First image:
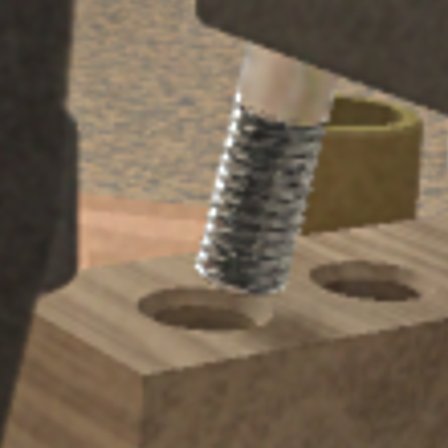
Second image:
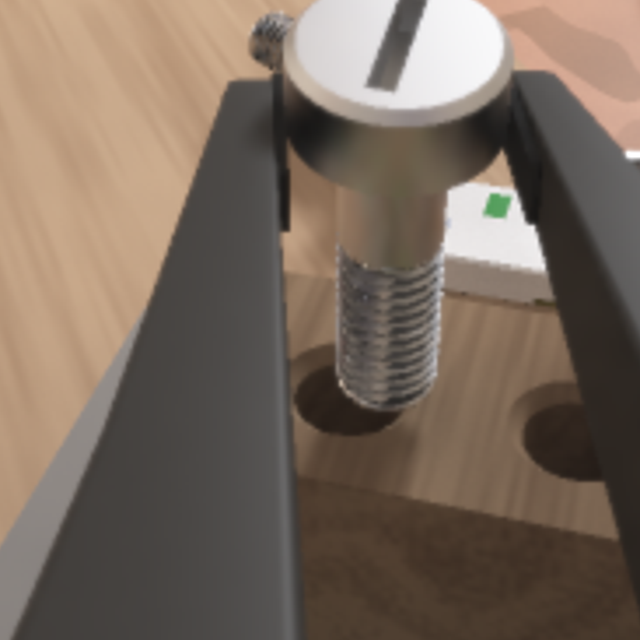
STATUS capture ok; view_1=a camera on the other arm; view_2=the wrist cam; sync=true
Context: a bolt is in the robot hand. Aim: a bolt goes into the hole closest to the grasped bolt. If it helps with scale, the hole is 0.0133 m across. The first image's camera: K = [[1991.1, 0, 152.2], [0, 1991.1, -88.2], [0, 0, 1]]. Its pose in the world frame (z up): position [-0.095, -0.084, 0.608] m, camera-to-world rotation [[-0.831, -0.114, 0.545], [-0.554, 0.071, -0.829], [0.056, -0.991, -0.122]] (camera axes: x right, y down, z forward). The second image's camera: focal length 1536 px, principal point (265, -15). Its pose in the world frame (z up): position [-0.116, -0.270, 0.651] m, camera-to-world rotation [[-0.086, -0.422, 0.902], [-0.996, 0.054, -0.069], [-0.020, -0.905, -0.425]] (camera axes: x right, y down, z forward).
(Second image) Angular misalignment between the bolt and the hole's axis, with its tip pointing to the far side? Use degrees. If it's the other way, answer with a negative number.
11.5
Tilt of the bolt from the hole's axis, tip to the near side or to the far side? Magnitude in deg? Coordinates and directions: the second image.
far side, 11.5°
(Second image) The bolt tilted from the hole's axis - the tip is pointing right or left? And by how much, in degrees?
left, 0.6°
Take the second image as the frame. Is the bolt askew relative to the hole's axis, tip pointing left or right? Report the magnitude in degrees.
left, 0.6°
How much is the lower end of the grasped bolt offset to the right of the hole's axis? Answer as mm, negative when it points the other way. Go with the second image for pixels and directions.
4.3
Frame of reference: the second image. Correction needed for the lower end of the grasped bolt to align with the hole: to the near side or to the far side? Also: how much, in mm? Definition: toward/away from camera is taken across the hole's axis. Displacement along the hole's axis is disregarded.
far side, 1.9 mm
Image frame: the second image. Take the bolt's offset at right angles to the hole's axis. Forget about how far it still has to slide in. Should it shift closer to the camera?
No
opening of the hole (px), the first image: (205, 308)
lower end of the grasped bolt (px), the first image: (240, 277)
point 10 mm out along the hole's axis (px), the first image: (209, 230)
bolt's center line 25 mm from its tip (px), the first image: (285, 93)
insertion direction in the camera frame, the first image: [-0.06, 0.99, 0.12]
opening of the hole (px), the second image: (349, 386)
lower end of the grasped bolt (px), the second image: (385, 373)
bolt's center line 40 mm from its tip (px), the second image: (395, 116)
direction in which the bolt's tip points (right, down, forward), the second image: [0.02, 0.80, 0.60]
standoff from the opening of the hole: 3.7 mm
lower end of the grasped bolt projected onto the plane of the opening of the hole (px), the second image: (385, 398)
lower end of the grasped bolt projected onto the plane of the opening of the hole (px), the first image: (238, 305)
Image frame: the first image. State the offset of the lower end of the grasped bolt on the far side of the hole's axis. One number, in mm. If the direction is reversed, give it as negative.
2.1
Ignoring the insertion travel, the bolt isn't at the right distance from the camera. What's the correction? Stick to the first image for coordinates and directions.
Bring it closer to the camera.
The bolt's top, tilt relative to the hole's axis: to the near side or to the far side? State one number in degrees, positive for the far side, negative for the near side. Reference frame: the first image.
-6.8
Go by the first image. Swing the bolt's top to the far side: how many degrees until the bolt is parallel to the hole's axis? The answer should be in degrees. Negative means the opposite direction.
6.8
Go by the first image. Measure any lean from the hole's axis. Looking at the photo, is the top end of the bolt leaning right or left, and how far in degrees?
Right, 9.2°
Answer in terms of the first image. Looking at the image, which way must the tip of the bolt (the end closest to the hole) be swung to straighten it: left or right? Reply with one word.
right
